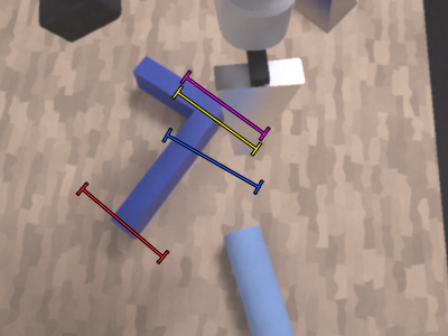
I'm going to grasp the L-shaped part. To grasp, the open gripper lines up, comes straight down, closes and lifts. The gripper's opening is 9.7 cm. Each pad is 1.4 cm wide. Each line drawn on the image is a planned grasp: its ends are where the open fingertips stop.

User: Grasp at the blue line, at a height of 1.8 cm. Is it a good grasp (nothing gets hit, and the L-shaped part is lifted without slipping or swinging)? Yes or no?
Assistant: Yes
